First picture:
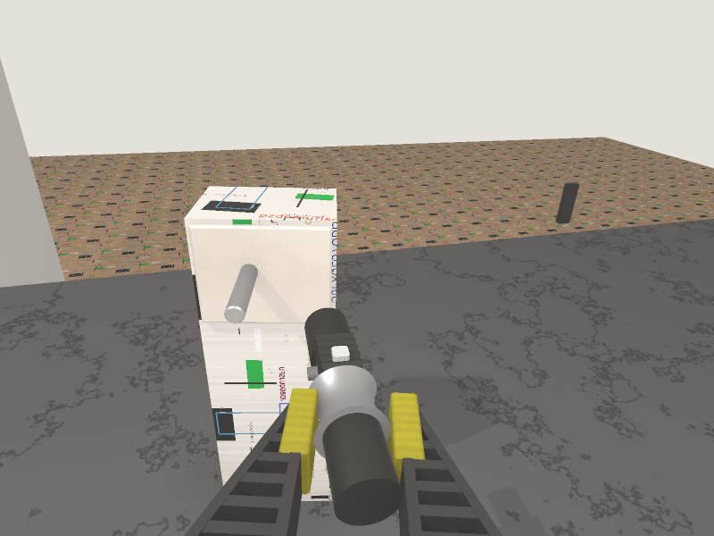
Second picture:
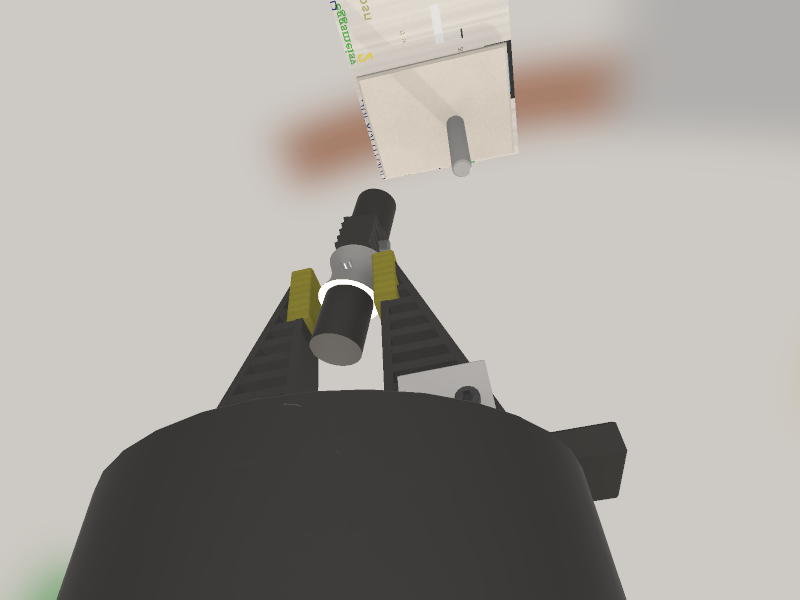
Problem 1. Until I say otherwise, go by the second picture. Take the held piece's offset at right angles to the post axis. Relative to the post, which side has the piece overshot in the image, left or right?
Left
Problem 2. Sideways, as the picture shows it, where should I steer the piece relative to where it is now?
Further right
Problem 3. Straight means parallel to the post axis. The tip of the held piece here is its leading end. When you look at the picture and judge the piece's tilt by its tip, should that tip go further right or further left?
The tip should go further left.
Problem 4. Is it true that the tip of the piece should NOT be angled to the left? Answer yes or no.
no
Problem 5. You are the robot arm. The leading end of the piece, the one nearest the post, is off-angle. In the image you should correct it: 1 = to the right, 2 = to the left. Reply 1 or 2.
2
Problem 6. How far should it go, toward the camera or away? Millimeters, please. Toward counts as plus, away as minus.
+6 mm
